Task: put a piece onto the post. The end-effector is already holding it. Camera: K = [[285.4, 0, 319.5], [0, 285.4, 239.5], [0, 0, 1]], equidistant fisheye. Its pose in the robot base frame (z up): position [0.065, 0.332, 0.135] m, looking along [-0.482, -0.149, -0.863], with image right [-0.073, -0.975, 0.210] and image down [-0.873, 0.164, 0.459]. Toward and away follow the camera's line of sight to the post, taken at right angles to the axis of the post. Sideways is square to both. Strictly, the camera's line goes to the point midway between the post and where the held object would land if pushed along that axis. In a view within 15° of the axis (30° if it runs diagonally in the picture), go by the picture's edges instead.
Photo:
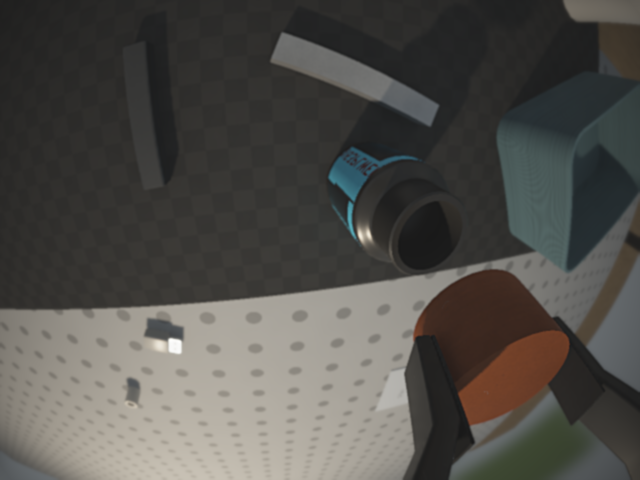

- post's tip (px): (432, 237)
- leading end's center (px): (471, 321)
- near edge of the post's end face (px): (406, 211)
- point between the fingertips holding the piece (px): (490, 346)
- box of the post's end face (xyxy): [391, 194, 467, 275]
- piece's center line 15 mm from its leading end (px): (490, 356)
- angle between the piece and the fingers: 0 degrees
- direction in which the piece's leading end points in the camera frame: [0.00, -0.45, 0.89]
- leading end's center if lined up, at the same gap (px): (485, 286)
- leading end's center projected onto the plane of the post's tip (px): (425, 269)
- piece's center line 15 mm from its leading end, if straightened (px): (498, 354)

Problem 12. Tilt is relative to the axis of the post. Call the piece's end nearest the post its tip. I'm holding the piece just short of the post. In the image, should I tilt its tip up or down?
Down

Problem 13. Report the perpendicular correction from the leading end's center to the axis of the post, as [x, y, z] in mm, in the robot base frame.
[14.2, -0.8, 0.0]

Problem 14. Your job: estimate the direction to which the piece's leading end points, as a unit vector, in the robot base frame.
[-0.04, -0.21, -0.98]

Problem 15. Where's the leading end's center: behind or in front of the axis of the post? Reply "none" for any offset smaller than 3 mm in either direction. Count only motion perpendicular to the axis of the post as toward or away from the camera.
behind

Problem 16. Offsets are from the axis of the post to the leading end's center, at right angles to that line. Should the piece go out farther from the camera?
No

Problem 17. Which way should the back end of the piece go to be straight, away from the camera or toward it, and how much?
Away from the camera, 10 degrees.

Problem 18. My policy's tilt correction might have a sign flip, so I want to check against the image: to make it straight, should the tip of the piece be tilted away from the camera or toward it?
The tip should be tilted toward the camera.

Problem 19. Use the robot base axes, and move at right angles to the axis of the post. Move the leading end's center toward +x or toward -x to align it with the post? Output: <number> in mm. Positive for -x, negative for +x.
-14.2

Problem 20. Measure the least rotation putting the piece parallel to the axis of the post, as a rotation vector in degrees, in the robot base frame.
[12, -2, 0]

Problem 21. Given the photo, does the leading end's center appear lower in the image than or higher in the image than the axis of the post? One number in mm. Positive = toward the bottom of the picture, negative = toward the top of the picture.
+10.4
